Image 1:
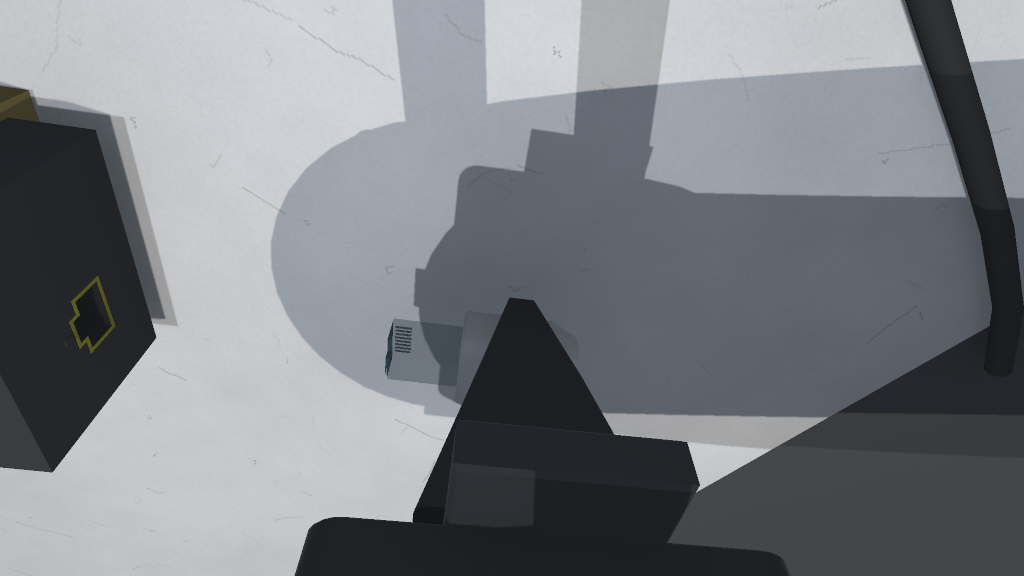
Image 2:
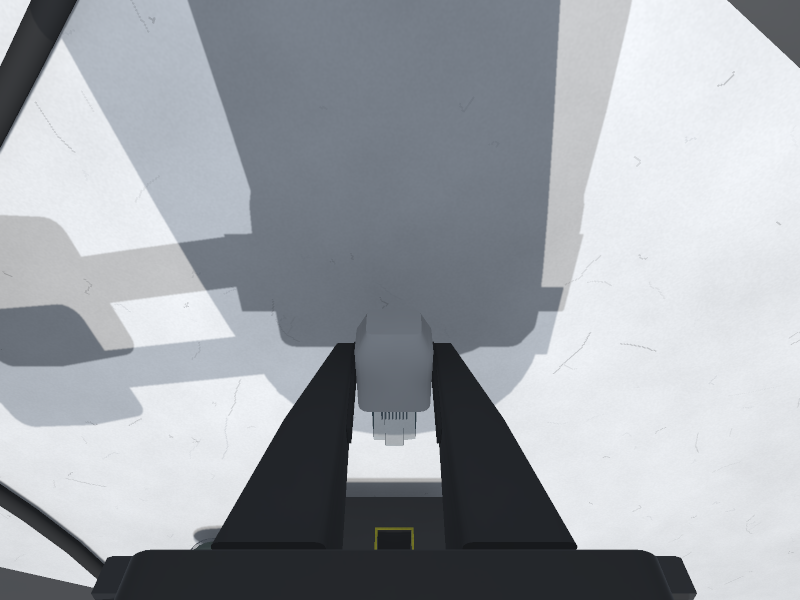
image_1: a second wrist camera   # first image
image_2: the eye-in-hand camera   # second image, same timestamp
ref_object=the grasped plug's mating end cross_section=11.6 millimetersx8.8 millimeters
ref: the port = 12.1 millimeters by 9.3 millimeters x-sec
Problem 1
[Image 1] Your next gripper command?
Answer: It's lined up and straight, so push it straight in.
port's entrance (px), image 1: [94, 314]
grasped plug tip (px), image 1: [390, 348]
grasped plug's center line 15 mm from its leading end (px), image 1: [459, 356]
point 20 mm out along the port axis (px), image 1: [194, 326]
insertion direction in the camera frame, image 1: [-0.99, -0.13, -0.07]
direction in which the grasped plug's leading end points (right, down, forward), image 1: [-0.99, -0.12, -0.07]
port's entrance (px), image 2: [394, 539]
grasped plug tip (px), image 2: [394, 430]
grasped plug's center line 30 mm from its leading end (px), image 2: [394, 352]
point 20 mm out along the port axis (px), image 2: [394, 509]
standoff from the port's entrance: 60.8 mm
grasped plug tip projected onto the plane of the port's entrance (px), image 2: [394, 539]
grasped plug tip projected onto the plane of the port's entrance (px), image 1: [94, 314]
